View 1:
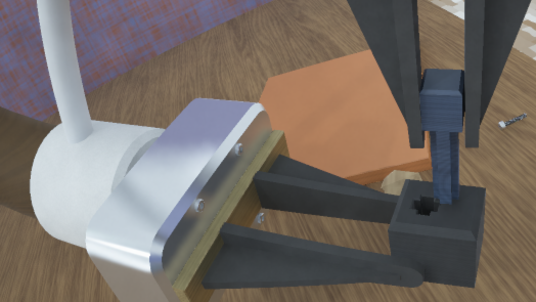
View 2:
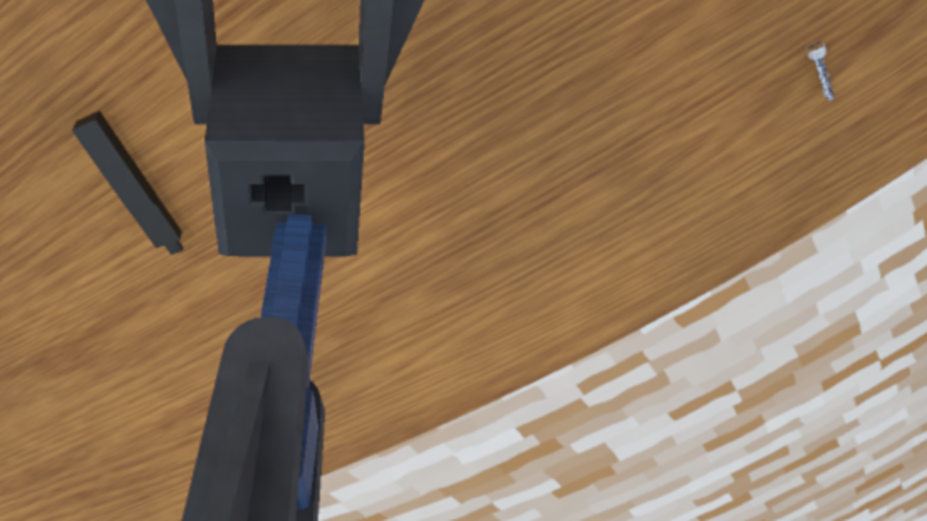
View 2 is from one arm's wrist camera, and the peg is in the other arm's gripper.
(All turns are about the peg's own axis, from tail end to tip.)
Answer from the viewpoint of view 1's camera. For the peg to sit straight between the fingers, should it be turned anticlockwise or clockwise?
anticlockwise

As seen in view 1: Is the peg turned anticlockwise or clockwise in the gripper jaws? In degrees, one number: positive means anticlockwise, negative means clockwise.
-5

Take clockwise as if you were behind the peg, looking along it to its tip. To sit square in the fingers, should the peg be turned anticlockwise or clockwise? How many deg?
5° anticlockwise
